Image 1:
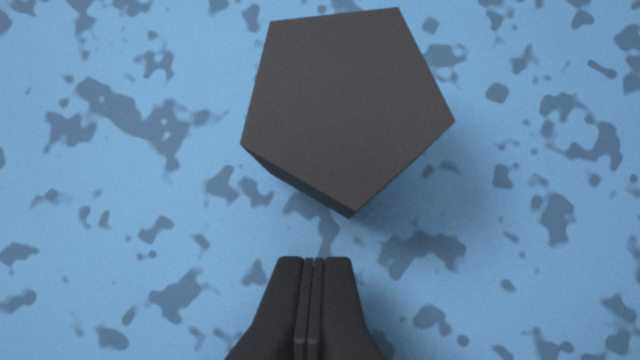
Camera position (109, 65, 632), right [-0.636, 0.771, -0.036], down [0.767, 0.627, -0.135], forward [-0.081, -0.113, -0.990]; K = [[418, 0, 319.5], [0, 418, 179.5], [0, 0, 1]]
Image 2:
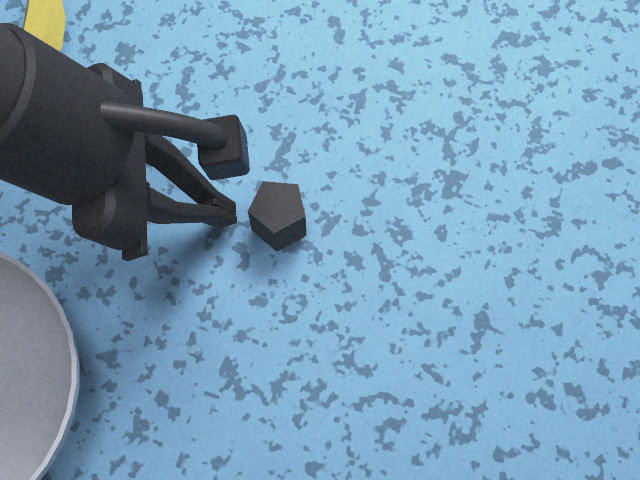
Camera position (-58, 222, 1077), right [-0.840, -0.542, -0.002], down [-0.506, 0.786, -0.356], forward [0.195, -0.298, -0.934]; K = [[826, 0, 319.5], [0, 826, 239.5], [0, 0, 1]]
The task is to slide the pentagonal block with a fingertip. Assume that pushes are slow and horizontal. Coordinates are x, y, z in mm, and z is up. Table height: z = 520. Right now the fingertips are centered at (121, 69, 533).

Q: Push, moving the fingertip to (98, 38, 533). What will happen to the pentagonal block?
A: It slides, and turns clockwise by about 25° (seen from above).

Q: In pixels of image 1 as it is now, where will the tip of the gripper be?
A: (278, 128)

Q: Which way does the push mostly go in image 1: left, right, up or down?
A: up

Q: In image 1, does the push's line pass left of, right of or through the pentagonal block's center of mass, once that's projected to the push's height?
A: Left of it
